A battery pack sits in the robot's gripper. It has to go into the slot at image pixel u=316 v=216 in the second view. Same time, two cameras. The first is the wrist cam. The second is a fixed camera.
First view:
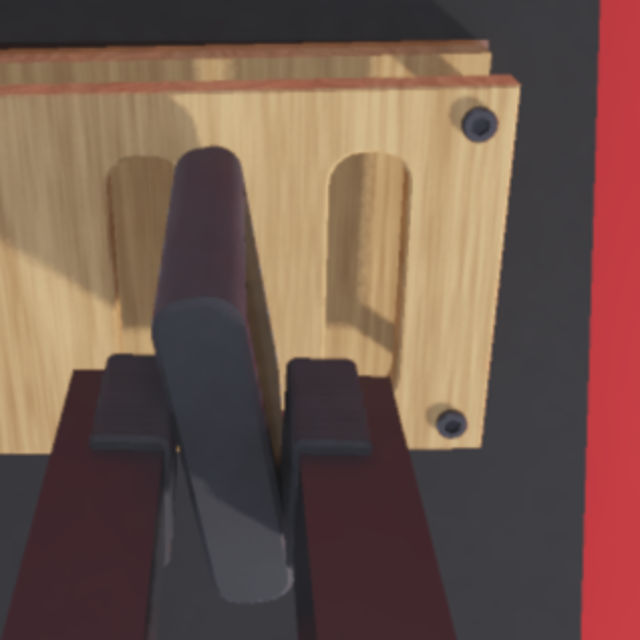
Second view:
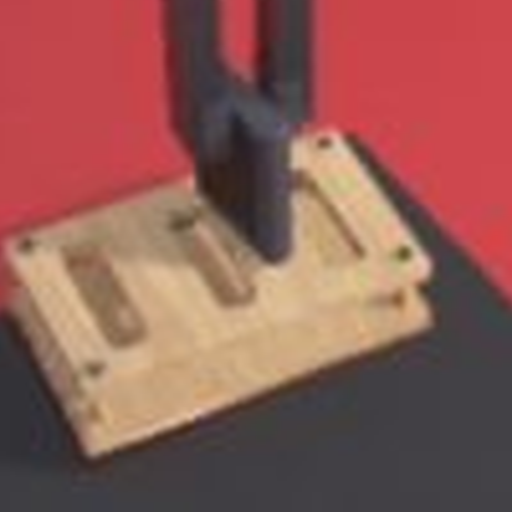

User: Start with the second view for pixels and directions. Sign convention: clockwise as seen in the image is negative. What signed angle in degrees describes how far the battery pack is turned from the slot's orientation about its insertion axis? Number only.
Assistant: 9
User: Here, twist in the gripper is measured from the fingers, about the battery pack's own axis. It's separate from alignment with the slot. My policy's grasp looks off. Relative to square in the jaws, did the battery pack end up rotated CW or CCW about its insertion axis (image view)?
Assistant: CCW
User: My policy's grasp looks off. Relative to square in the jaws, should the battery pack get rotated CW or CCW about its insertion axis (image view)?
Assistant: CW
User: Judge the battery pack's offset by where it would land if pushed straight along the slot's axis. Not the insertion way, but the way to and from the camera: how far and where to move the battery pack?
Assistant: 5 mm farther from the camera
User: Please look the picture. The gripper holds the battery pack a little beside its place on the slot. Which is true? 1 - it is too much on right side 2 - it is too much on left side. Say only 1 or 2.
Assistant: 2
